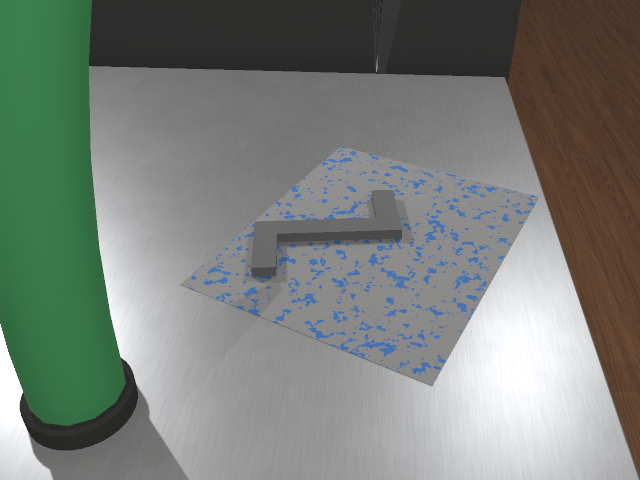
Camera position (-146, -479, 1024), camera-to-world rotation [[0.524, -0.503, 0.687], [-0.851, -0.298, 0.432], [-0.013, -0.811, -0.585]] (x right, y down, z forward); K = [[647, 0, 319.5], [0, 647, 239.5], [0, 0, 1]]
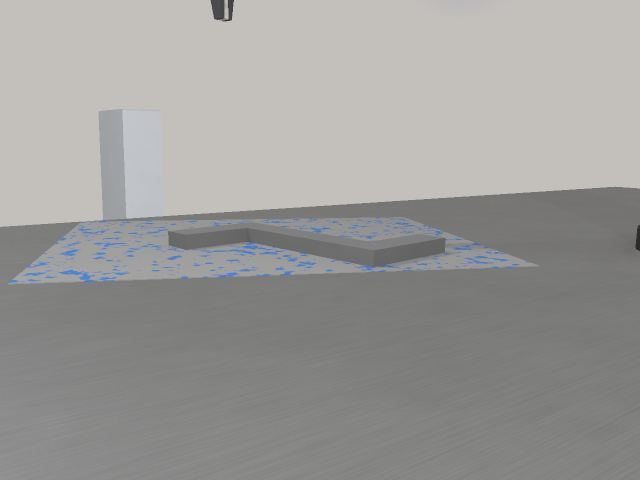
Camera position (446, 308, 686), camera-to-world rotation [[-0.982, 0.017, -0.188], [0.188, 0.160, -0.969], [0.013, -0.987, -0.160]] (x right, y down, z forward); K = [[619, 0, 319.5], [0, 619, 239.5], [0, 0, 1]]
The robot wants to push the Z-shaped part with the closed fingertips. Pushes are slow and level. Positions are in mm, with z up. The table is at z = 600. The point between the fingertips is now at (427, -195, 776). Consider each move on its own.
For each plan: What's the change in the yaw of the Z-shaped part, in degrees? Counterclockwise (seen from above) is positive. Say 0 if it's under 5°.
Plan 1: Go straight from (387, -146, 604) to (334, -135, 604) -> 13
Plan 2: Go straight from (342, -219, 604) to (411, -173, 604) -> 27
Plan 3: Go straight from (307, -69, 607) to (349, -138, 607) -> 0
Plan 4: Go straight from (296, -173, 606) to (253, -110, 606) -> -16
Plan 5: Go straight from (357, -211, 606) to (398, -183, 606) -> 20
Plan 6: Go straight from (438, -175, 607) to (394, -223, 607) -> -13
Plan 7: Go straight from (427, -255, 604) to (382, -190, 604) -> 0
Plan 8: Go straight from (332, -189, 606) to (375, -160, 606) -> 0
